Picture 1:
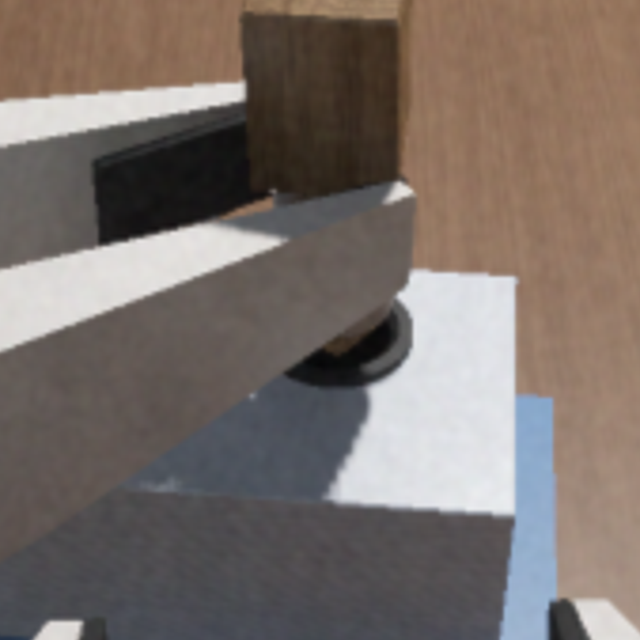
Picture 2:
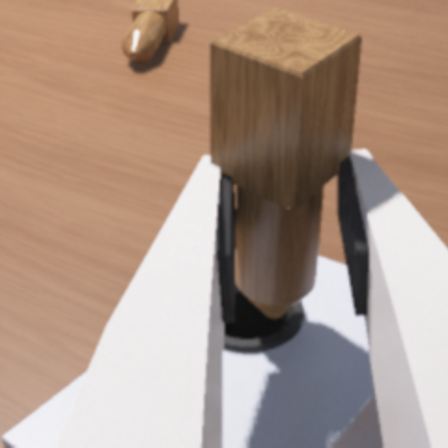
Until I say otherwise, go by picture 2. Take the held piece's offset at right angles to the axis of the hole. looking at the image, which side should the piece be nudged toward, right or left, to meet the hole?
left

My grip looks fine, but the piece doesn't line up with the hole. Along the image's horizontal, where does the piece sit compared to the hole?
To the right of it.

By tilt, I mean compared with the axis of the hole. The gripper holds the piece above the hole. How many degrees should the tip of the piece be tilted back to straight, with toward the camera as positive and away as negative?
+4°

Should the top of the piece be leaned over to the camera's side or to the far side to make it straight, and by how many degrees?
To the far side, 4 degrees.

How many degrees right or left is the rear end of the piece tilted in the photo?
3° right.

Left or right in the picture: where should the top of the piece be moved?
Left

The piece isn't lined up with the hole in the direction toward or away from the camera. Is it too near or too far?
Too near

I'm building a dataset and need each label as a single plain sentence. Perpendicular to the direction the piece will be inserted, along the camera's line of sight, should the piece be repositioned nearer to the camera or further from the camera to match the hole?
It should be repositioned further from the camera.
